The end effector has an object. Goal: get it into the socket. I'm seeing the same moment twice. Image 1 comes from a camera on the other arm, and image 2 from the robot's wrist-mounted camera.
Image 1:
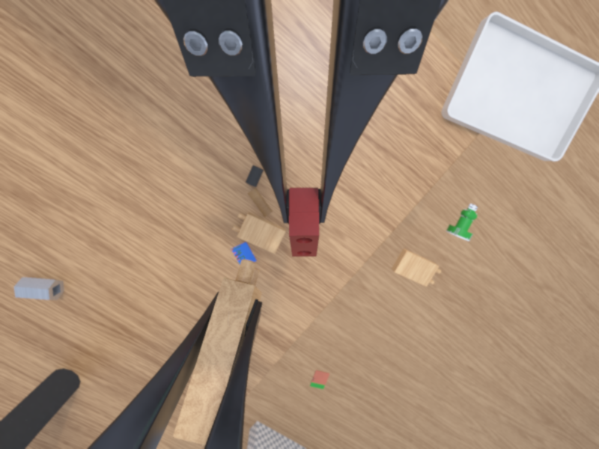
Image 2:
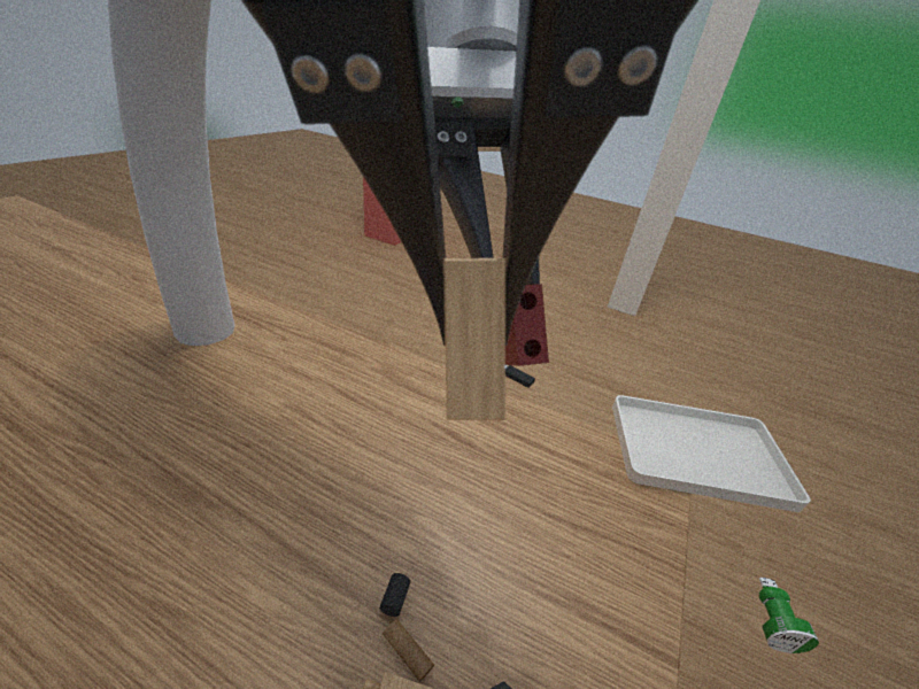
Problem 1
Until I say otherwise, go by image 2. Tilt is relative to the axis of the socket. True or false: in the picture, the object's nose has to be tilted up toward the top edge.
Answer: False
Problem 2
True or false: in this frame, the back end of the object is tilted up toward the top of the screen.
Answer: False
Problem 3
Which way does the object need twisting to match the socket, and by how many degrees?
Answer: Counterclockwise, 4.3°
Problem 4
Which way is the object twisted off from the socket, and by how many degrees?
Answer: Clockwise, 4.3°
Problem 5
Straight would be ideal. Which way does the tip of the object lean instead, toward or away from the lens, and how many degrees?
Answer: Away from the lens, 13.8°
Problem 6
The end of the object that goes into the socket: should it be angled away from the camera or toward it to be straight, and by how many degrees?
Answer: Toward the camera, 13.8°
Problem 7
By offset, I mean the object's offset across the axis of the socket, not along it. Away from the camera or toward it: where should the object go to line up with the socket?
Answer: Away from it
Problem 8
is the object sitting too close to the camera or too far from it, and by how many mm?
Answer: too close to the camera, 25 mm
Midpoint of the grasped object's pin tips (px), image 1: (251, 264)
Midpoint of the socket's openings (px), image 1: (304, 247)
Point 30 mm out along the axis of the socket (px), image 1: (304, 310)
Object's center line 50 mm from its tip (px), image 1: (218, 377)
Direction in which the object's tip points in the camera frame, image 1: [0.23, -0.93, 0.30]
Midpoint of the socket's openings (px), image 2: (530, 324)
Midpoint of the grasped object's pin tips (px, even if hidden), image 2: (475, 331)
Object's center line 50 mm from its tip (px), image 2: (475, 337)
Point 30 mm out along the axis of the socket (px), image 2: (561, 319)
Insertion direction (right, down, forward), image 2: [-0.20, 0.00, 0.98]
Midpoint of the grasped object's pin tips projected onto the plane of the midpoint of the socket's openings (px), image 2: (470, 332)
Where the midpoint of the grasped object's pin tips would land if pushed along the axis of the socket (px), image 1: (252, 248)
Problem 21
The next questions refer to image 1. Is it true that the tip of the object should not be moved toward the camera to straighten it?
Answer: Yes
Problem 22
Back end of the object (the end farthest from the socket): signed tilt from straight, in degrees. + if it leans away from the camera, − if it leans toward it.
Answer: 4.9°
